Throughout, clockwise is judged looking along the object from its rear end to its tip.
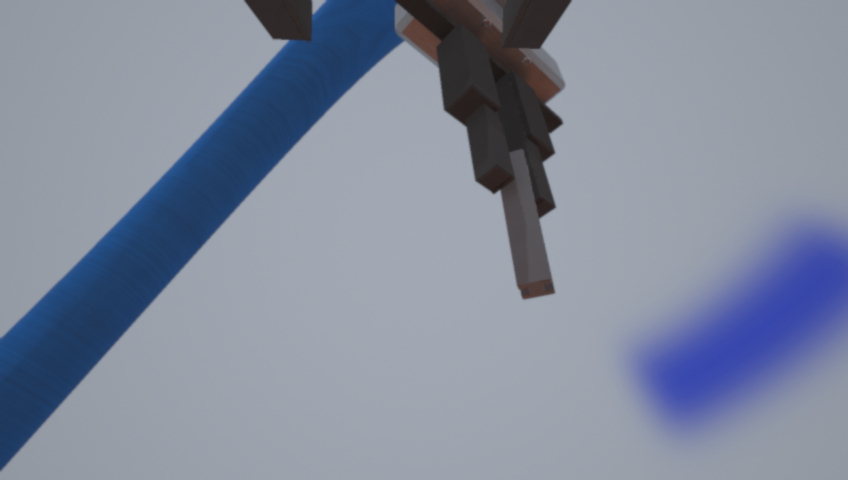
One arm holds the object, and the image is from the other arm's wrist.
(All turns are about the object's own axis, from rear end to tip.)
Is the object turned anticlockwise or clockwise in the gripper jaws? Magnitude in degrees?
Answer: anticlockwise, 28°
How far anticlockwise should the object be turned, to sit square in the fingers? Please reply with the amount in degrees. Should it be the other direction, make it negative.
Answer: -28
